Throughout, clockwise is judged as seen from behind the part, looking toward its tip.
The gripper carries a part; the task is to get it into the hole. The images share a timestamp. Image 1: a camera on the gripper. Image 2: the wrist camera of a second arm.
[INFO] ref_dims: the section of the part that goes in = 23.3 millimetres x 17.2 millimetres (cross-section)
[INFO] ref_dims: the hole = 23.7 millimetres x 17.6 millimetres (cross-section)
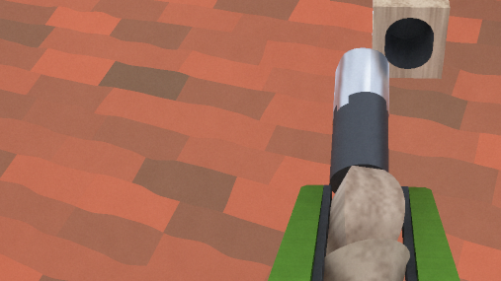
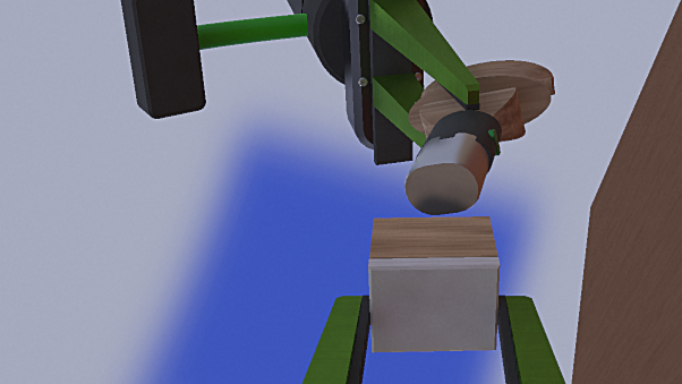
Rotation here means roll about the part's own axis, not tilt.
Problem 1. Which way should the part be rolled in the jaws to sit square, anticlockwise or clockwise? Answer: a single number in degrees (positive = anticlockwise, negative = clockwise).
15
